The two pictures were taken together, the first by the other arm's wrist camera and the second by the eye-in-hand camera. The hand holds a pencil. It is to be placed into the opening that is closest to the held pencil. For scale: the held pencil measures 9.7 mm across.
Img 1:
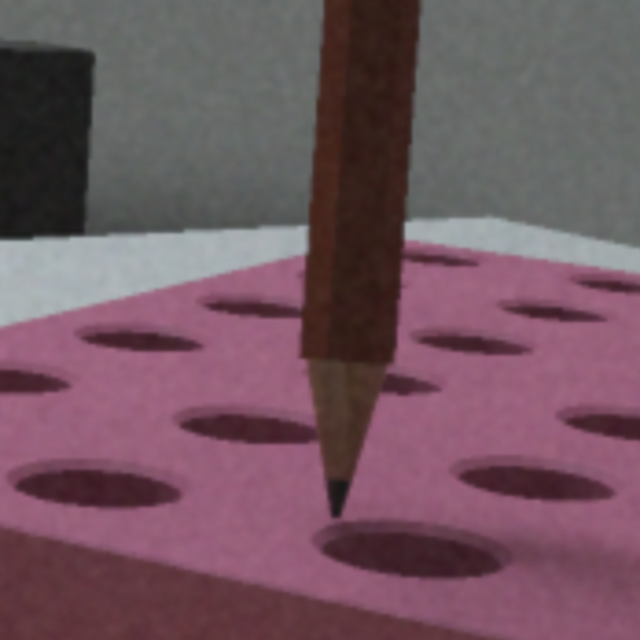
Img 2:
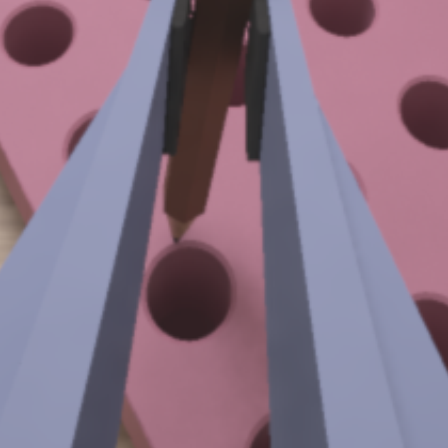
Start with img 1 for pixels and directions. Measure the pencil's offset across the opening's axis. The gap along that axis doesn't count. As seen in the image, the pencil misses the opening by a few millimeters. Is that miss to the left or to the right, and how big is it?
To the left, 8 mm

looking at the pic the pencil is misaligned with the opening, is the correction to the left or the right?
to the right

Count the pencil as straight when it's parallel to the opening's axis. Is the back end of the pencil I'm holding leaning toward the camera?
No.

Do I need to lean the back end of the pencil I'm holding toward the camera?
Yes.

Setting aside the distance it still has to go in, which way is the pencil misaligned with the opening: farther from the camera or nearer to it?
Farther

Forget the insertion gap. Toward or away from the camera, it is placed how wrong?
Too far away from the camera
